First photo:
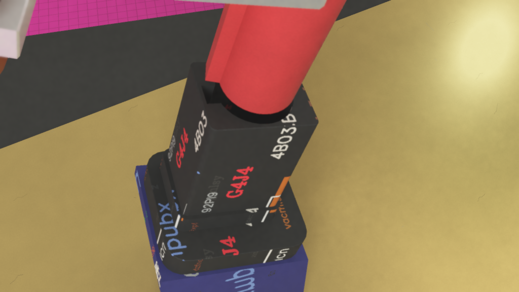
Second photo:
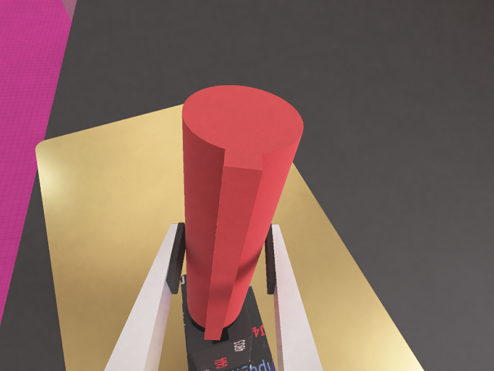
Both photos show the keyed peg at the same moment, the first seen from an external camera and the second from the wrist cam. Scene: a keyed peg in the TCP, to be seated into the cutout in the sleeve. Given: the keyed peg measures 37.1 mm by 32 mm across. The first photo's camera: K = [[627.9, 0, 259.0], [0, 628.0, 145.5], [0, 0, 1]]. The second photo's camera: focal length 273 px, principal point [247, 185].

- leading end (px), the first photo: [257, 80]
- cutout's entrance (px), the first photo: [254, 92]
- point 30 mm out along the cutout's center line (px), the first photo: [275, 38]
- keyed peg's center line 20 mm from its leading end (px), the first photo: [271, 48]
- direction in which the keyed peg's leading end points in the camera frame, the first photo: [-0.26, 0.51, 0.82]
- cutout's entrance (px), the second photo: [214, 303]
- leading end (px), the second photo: [215, 299]
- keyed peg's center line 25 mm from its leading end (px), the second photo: [218, 280]
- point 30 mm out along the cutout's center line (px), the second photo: [210, 281]
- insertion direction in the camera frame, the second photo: [-0.01, 0.70, 0.71]
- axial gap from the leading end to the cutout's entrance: 8.4 mm
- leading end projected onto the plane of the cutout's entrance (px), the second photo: [216, 305]
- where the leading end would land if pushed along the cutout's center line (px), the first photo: [252, 94]

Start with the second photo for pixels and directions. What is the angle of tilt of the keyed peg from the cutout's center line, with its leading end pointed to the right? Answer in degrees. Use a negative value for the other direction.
-7.2

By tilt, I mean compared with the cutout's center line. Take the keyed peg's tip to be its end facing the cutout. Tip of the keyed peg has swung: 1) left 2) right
1

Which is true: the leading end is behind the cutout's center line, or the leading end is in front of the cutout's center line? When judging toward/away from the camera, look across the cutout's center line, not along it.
in front

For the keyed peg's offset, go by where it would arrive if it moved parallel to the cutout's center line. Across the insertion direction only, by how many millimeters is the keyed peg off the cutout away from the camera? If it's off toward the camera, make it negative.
-1.4 mm

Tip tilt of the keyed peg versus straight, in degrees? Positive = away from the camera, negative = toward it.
+2.2°

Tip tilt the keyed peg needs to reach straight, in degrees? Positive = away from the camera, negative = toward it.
-2.2°

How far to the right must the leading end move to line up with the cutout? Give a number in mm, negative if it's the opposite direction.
-1.0

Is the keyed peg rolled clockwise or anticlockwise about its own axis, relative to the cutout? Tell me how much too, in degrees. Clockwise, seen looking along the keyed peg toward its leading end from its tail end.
14.9° clockwise

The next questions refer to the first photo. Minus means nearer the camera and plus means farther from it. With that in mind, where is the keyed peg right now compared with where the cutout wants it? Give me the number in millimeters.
-1.6 mm
